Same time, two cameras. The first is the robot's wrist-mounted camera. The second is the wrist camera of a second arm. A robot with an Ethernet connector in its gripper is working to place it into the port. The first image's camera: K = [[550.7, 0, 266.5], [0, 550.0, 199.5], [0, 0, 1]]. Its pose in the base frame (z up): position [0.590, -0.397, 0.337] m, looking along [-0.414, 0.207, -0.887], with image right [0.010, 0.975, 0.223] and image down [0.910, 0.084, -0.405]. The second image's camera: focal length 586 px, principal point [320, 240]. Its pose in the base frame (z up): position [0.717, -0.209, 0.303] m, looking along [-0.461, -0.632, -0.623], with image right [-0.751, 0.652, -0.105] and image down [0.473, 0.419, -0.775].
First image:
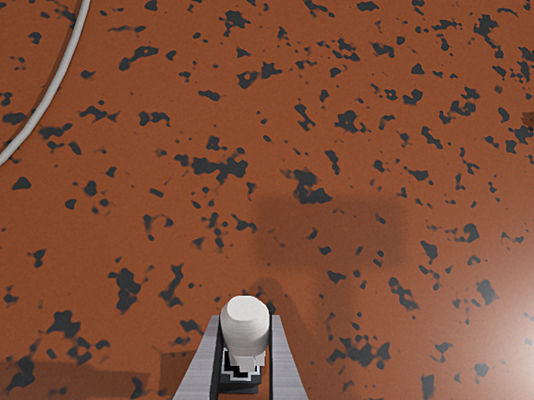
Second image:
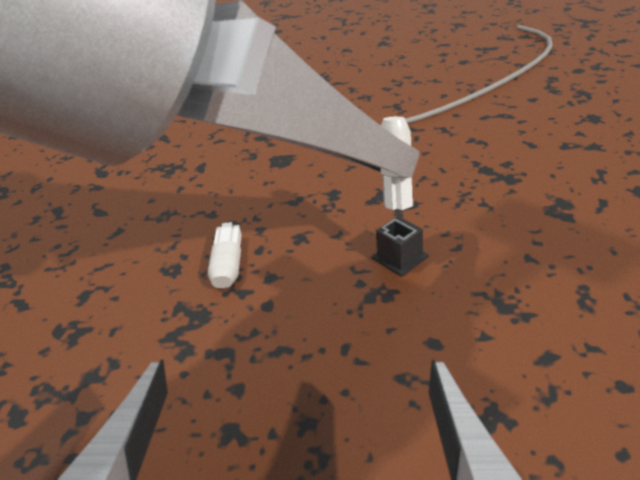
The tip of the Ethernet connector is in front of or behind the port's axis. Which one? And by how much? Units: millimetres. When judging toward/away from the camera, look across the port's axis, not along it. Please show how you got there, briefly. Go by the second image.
The second image: leading end at [398, 205], port at [399, 229]
The first image: leading end at [247, 356], port at [240, 361]
Let g be the gap along the axis, d the offset away from the second image's camera, and s the offset to the right in the second image
s ≈ -0.2 mm
In the second image it looks 10.6 mm out along the axis: 0.79 g + 0.62 d = 10.6
In the first image it looks 0.2 mm across the axis (down is positive): -1.0 d - 0.1 s = 0.2
Solving: g = 13.6 mm, d = -0.2 mm
Answer: 0.2 mm in front
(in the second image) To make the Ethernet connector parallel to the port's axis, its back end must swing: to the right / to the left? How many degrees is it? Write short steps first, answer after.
Leading end at [398, 205]
30 mm back along its center line: [394, 140]
If it were straight, that would be at [396, 148]
The difference has a component of 1.4 px to the left
At about 2.36 px/mm, that's 1.4 / 2.36 = 0.6 mm
Its back end leans asin(0.6 / 30) = 1° that way, so its leading end points to the right
Answer: 1° right
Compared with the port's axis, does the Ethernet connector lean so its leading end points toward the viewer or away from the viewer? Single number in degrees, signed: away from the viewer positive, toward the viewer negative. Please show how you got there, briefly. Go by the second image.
If it were straight, the Ethernet connector would be seen about 54° from end-on
It's seen about 71° from end-on
Its back end leans 71 - 54 = 17° away from the viewer, so its leading end points toward the viewer
Answer: -17
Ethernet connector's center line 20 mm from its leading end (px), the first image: [246, 334]
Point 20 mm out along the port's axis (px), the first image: [251, 352]
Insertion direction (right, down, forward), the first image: [-0.22, 0.41, 0.89]
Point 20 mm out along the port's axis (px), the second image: [398, 193]
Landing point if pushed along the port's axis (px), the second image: [398, 229]
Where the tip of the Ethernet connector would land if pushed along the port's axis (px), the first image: [240, 362]
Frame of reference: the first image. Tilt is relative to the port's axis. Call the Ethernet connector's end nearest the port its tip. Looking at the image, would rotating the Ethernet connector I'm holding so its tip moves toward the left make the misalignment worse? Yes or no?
No
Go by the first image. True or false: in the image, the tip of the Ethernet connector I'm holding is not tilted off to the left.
True
